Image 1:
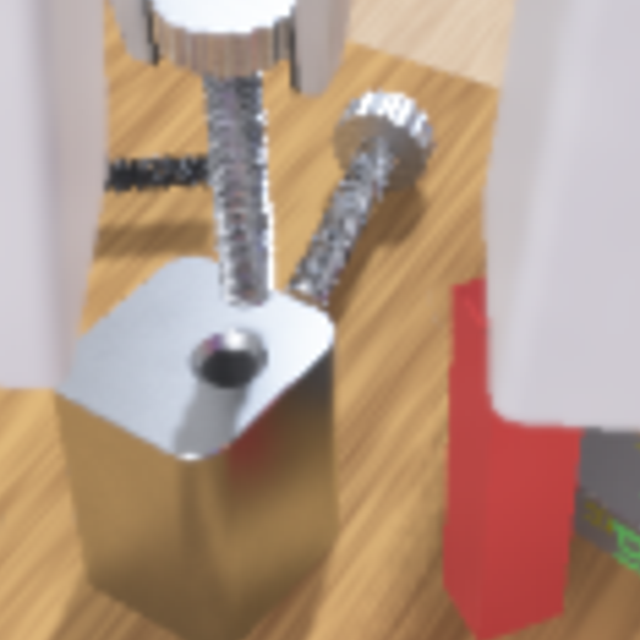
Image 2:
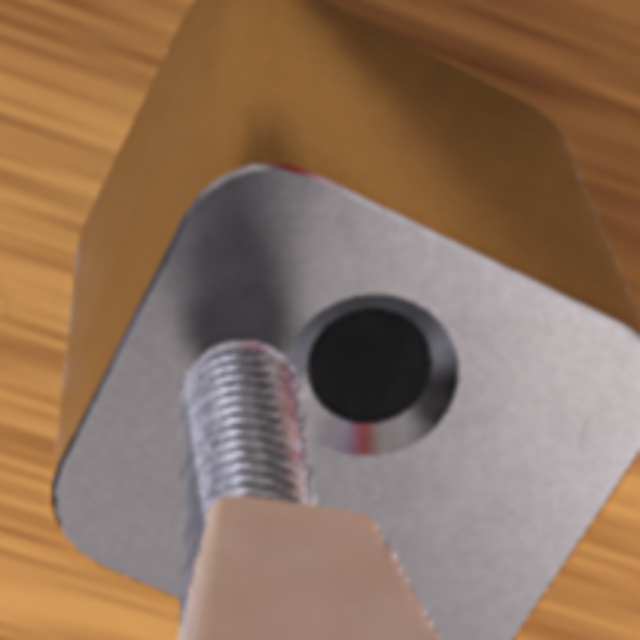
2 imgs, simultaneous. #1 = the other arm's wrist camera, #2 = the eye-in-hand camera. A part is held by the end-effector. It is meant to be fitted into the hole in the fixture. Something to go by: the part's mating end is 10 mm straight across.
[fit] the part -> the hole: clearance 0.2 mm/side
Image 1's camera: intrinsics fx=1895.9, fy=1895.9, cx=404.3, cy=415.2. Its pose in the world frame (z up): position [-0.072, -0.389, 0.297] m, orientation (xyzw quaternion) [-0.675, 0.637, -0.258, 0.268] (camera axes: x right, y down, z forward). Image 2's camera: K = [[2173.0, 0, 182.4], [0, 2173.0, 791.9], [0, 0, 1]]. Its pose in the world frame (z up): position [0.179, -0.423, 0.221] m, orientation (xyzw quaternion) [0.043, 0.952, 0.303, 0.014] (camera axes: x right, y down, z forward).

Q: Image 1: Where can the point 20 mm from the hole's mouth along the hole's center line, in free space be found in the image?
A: (221, 277)
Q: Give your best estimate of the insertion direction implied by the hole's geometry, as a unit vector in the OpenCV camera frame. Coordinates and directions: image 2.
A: [0.00, -0.58, 0.82]
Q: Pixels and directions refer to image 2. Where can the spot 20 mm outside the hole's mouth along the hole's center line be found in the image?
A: (390, 489)
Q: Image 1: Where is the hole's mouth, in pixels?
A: (228, 359)
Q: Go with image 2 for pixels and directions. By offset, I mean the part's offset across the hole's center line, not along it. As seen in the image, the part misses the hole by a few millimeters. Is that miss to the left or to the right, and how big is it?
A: To the left, 11 mm
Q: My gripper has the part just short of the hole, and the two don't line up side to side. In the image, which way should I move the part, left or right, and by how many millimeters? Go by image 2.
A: Right, 11 mm
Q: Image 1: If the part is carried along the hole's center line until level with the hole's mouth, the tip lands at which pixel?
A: (249, 319)
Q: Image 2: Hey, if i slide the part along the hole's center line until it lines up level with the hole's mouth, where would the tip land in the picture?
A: (239, 358)
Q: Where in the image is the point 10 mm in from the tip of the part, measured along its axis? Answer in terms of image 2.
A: (244, 452)
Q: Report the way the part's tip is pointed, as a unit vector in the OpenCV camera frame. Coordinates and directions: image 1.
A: [-0.01, 0.69, 0.72]
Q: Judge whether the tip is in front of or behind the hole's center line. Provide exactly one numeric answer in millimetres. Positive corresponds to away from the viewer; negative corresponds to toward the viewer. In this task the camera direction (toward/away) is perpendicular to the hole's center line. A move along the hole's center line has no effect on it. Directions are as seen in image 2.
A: -3
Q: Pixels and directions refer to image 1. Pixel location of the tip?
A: (247, 291)
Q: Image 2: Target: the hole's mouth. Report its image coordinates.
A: (371, 377)
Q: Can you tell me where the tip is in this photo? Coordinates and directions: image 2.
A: (241, 395)
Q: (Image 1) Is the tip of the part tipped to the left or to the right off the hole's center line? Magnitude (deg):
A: 0.0 degrees
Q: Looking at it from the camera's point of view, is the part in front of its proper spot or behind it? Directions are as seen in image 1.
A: behind
